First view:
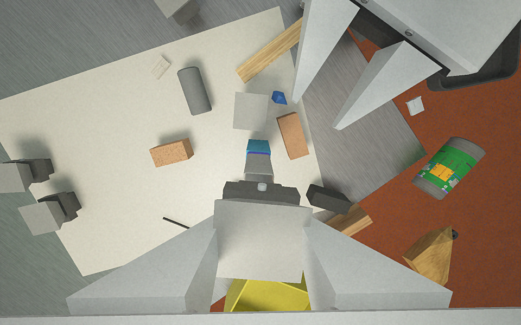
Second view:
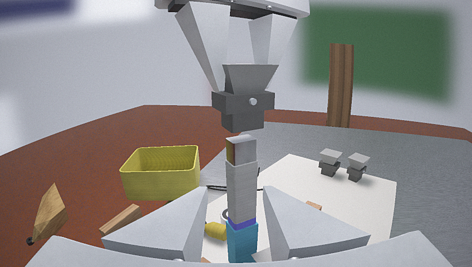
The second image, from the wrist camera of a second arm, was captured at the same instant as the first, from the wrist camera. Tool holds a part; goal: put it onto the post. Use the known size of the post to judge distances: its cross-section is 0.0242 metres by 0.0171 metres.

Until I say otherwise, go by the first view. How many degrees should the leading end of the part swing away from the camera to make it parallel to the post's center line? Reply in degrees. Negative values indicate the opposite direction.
-2.0

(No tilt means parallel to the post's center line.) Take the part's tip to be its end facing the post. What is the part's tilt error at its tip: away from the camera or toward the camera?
The tip is off by 2.0° away from the camera.

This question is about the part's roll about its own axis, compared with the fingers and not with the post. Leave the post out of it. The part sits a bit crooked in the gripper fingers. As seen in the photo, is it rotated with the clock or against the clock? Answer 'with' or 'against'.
with

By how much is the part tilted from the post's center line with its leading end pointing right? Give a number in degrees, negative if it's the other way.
-0.3

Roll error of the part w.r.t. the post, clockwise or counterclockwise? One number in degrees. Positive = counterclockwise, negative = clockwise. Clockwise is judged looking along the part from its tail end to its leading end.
-1.7

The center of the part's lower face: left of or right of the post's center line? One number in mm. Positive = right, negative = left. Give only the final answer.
0.2
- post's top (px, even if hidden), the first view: [258, 193]
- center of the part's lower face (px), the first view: [258, 197]
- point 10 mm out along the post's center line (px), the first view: [258, 199]
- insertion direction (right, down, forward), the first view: [-0.01, -0.25, 0.97]
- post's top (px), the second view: [241, 138]
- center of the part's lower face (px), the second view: [242, 126]
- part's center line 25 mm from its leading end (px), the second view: [242, 98]
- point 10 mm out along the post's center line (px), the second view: [241, 127]
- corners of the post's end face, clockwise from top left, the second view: [225, 138], [248, 134], [257, 139], [233, 143]
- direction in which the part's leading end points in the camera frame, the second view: [0.00, 0.94, 0.33]
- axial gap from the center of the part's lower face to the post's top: 11.4 mm
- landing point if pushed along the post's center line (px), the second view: [242, 139]
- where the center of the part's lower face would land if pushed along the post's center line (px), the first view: [258, 191]
